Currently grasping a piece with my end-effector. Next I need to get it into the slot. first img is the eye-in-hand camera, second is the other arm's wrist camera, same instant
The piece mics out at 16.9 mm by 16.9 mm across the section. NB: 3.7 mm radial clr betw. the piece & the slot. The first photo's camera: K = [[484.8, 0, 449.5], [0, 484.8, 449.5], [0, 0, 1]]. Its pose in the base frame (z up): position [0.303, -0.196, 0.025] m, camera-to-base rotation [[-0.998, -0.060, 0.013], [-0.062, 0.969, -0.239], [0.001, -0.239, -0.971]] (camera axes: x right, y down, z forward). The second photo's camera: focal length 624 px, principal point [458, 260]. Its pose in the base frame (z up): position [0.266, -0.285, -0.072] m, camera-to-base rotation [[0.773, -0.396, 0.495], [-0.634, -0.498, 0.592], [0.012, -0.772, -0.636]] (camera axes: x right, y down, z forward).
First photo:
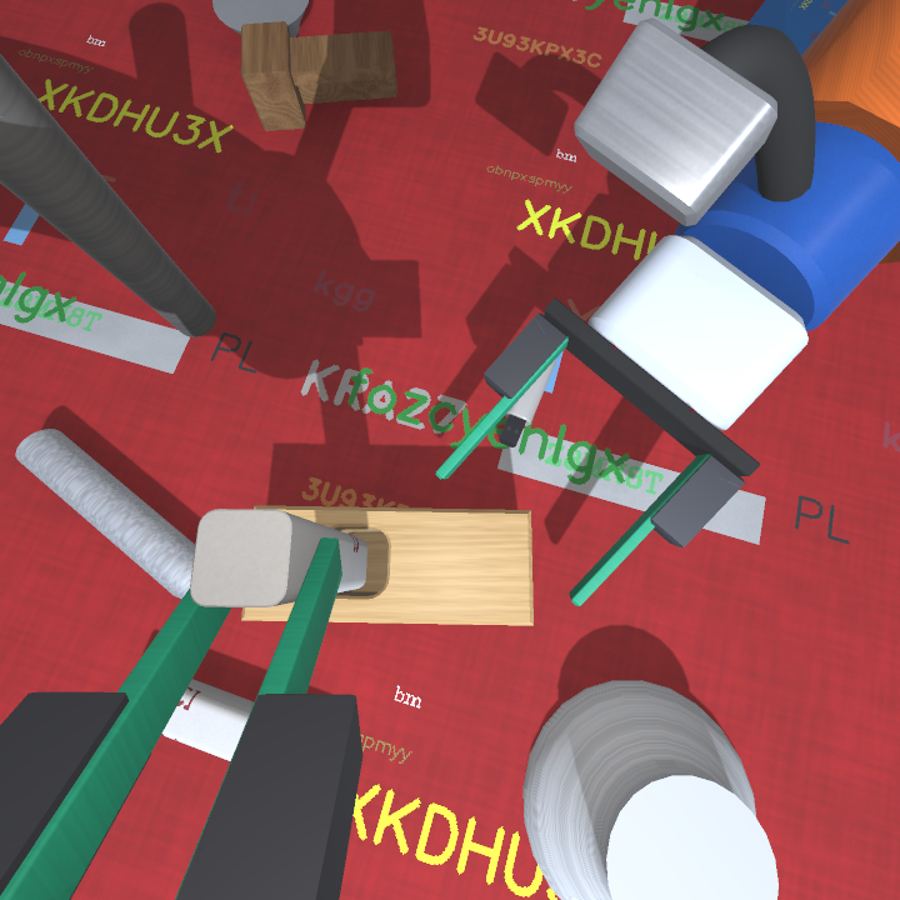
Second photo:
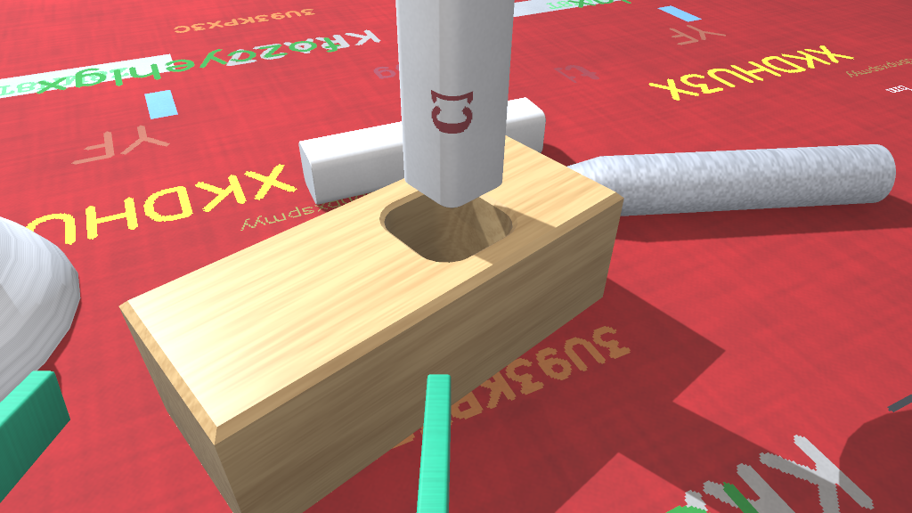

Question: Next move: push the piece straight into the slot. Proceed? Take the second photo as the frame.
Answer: Yes. It's lined up and straight, so guide it straight in.
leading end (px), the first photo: [342, 563]
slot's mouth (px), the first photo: [353, 560]
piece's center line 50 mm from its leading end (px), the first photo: [297, 560]
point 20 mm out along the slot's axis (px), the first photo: [341, 559]
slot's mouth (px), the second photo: [448, 218]
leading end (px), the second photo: [453, 180]
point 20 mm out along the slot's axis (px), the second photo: [448, 137]
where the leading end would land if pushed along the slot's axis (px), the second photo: [453, 212]
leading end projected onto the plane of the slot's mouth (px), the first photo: [347, 563]
